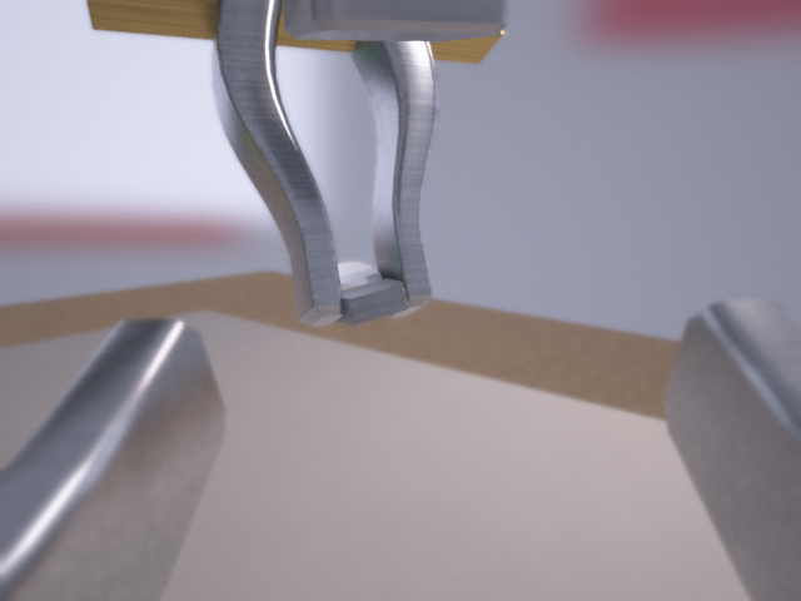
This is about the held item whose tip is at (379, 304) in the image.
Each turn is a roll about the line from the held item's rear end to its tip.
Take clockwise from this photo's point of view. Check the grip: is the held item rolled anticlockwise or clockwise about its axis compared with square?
anticlockwise
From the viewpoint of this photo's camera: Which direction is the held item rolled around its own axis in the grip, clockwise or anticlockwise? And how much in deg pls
10° anticlockwise
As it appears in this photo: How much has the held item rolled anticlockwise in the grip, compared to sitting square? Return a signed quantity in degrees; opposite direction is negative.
10
